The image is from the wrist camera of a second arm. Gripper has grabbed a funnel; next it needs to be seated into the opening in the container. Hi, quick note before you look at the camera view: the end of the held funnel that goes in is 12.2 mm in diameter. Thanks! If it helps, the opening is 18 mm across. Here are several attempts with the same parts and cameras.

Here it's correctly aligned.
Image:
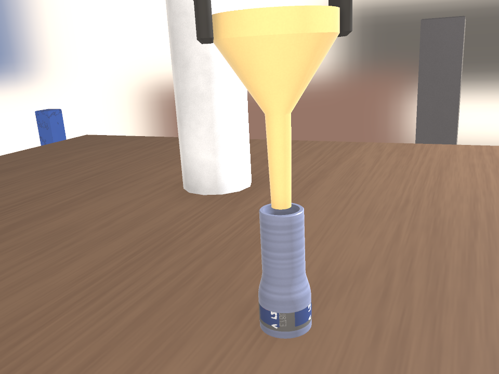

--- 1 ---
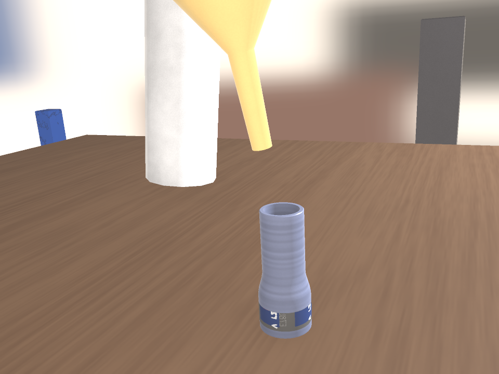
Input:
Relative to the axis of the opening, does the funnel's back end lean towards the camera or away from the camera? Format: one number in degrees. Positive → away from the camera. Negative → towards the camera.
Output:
-4
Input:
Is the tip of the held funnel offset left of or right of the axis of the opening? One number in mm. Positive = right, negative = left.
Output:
-8.1
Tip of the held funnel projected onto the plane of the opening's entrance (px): (265, 207)
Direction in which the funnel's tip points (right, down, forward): [0.22, 0.92, 0.32]
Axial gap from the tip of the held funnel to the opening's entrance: 30.5 mm

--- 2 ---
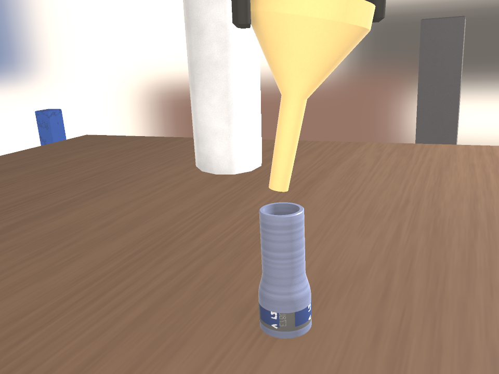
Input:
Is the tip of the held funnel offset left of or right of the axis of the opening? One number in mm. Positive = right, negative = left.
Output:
-1.1
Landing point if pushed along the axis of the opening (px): (279, 205)
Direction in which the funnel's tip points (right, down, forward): [-0.15, 0.95, 0.28]
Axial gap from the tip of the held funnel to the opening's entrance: 8.8 mm

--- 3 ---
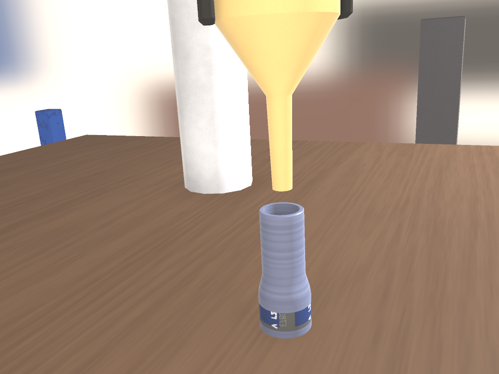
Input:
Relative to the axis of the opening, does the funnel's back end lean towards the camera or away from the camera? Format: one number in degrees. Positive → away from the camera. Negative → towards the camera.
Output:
0
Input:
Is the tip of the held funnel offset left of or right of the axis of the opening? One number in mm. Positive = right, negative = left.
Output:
0.8
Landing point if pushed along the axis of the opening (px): (283, 206)
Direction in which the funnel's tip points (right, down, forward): [0.05, 0.96, 0.28]
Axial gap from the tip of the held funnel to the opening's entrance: 9.4 mm

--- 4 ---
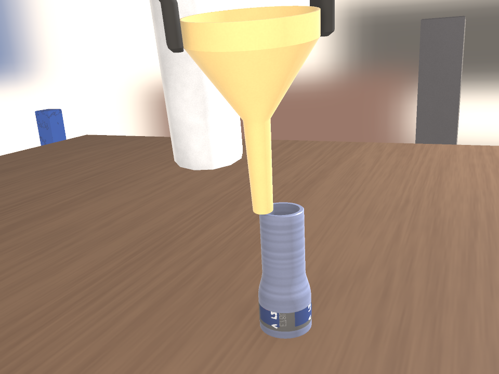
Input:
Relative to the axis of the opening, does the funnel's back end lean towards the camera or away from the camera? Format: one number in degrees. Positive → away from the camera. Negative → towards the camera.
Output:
-9
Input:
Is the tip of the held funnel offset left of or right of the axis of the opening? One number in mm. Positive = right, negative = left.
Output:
-8.9
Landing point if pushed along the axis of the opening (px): (263, 212)
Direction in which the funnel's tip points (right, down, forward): [0.07, 0.90, 0.43]
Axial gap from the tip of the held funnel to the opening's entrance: 1.5 mm

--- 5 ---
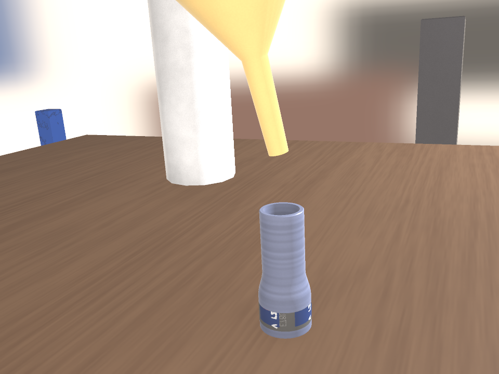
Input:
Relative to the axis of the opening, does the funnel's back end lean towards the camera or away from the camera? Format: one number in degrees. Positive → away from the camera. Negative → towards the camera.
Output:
-2
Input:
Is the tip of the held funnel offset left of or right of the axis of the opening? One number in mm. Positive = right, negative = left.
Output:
-0.4
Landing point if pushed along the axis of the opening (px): (280, 207)
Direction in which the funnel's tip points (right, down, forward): [0.26, 0.92, 0.29]
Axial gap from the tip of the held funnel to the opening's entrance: 27.8 mm

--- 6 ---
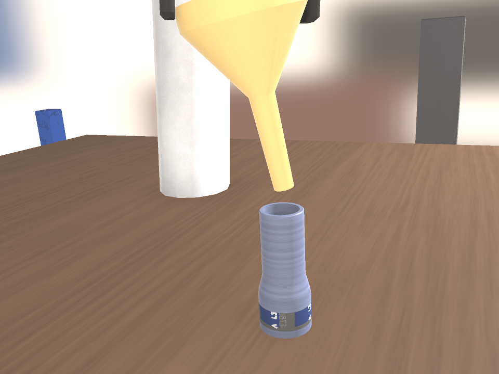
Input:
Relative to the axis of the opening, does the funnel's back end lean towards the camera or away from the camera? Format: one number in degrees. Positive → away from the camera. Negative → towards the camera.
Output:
-3
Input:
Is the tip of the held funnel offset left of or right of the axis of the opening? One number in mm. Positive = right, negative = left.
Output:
1.6
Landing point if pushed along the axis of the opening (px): (284, 209)
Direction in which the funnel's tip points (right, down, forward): [0.24, 0.92, 0.30]
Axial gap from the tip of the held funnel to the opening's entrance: 11.4 mm

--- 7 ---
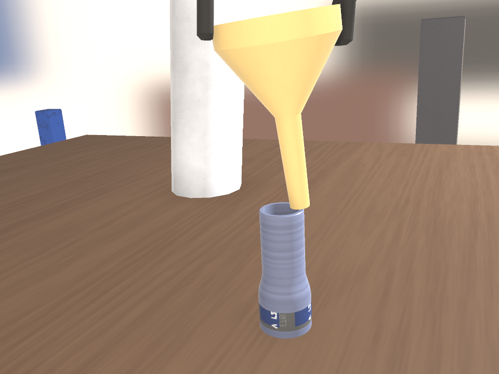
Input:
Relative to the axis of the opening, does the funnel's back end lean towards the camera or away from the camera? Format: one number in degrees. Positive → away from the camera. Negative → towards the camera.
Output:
-3
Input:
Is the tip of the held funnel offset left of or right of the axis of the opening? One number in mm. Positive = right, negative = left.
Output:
9.1
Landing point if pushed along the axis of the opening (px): (300, 207)
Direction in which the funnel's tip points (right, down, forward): [0.16, 0.93, 0.32]
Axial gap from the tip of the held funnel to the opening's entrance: 0.7 mm
